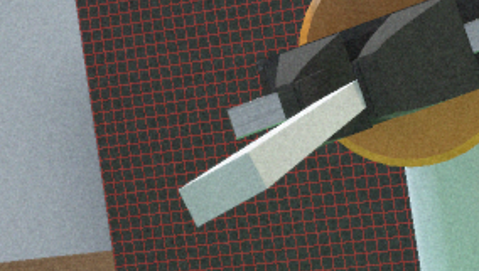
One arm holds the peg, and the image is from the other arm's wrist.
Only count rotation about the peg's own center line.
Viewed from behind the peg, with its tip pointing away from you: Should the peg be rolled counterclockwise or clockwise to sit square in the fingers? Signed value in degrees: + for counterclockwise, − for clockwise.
9
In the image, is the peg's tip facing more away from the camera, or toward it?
toward
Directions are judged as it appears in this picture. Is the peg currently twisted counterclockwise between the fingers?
yes
